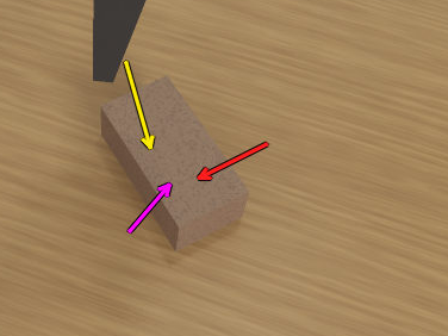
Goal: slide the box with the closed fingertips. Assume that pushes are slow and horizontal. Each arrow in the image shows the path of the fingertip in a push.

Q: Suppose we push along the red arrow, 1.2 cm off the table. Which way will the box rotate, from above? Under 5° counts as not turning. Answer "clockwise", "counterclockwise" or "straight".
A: clockwise
